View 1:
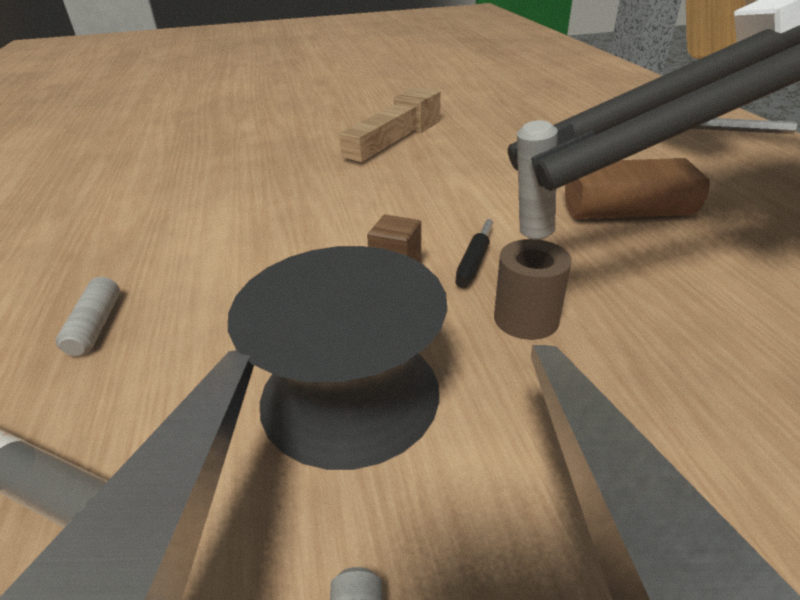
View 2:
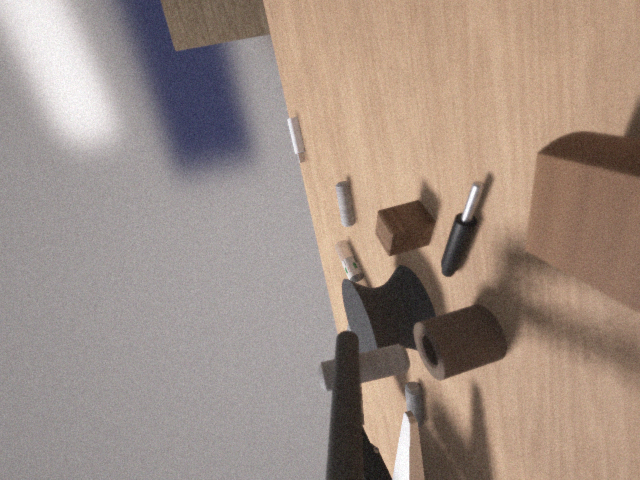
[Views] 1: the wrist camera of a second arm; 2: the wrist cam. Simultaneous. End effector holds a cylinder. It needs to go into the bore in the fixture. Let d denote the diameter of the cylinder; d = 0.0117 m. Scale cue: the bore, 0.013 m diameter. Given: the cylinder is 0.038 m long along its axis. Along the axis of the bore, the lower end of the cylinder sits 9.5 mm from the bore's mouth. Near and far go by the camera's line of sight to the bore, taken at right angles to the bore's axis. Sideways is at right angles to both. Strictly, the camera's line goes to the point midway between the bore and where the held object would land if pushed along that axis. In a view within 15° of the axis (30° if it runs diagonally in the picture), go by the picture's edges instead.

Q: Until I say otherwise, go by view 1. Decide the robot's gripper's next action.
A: Tilt the cylinder's back end 7° to the right and 4° further from the camera, pivoting on its leading end. Then push it straight in.
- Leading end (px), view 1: x=537, y=233
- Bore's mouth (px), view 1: x=535, y=257
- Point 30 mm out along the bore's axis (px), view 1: x=547, y=176
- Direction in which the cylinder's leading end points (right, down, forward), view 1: [0.16, 0.77, 0.62]
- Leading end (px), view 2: x=406, y=357
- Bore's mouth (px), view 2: x=428, y=351
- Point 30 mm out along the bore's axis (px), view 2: x=361, y=373
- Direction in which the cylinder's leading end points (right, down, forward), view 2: [0.97, -0.22, 0.02]
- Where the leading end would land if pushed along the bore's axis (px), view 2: x=427, y=350
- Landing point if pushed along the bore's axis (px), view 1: x=533, y=257
